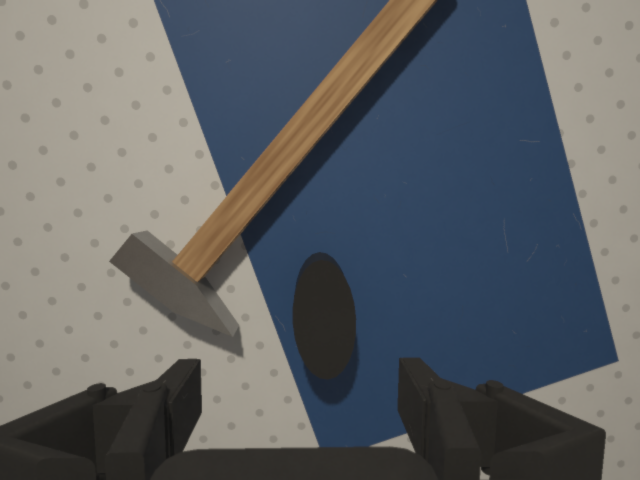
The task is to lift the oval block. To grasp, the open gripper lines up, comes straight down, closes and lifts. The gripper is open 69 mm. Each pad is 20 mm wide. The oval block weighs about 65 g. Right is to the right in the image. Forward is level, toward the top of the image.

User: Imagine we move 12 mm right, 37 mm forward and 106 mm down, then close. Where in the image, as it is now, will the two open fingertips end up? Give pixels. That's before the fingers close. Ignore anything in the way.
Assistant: (267, 242) and (378, 243)

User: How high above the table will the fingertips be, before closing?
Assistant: 20 mm

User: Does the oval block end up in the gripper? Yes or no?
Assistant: No

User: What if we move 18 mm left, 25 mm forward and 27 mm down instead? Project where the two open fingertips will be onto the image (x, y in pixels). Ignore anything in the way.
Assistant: (173, 296) and (340, 296)
